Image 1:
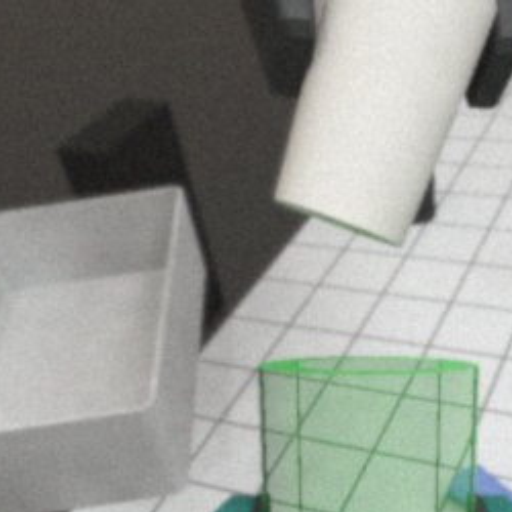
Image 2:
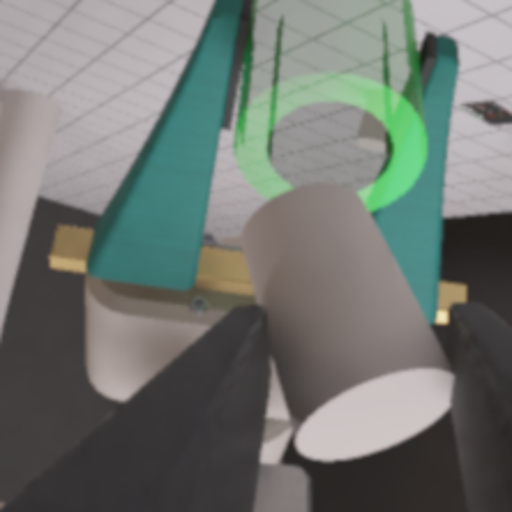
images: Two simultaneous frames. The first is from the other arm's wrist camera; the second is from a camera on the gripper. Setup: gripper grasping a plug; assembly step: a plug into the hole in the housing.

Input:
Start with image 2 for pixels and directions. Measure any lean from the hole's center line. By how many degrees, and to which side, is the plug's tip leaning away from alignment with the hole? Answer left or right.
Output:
19 degrees, left

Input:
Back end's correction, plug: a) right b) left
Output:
b

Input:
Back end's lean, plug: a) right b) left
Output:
a

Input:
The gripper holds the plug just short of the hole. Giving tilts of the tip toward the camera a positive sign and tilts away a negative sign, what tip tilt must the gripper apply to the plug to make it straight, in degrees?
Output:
-5°

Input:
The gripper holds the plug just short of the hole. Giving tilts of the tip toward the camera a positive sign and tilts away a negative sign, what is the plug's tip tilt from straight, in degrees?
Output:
+5°

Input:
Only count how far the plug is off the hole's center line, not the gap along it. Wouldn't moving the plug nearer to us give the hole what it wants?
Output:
No

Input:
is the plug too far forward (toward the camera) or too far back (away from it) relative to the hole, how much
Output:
too far forward, 2.7 mm

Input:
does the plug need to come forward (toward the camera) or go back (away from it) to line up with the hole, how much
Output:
back, 2.7 mm

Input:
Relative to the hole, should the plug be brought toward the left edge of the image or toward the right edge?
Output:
It should be brought toward the right edge.

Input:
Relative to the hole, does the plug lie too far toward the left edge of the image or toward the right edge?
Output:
It lies too far toward the left edge.
